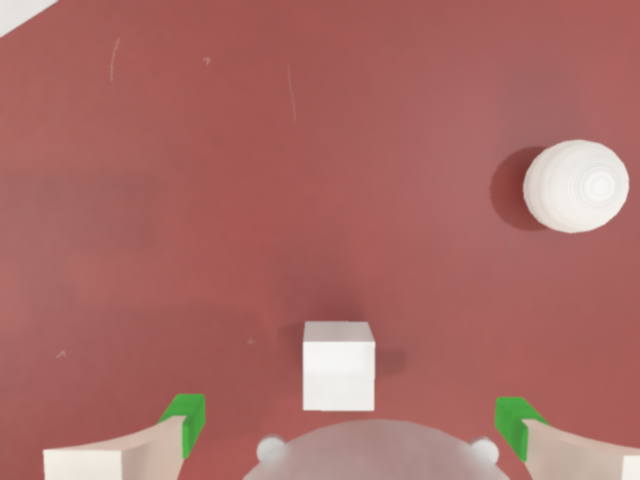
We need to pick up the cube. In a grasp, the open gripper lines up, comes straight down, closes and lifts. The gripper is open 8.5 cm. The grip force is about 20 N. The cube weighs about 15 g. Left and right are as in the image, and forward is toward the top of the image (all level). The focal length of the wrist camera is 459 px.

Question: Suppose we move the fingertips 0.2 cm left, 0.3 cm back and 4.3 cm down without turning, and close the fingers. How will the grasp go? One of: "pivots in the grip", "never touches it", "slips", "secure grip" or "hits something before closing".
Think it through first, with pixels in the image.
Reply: Open fingertips: [226, 363] and [446, 365]
Their height above the table: 1.4 cm
Way in: clear.
The fingers overlap it by 1.1 cm from their tips.
Width at the pads: 2.5 cm
Once gripped, the pads press on it head-on.
Weight: about 15 g
Center of mass: [337, 363], 0.0 cm horizontally from the middle of where it's gripped
The pads can hold that.
Answer: secure grip
